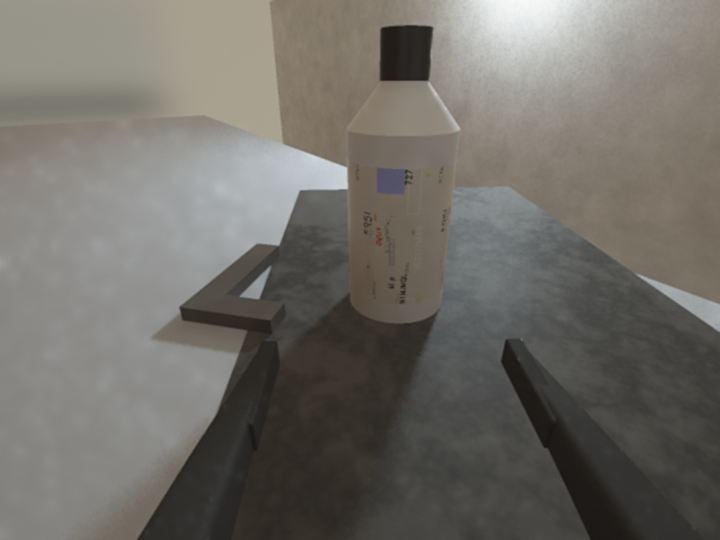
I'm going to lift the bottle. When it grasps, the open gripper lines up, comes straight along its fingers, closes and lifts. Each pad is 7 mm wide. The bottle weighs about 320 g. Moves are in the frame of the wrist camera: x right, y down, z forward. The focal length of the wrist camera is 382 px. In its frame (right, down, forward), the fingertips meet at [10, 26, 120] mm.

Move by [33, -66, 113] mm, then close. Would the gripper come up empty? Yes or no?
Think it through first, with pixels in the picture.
Open fingertips: [372, 203] and [486, 202]
Their height above the table: 75 mm
Way in: a finger hits the bottle at [371, 204].
Answer: Yes
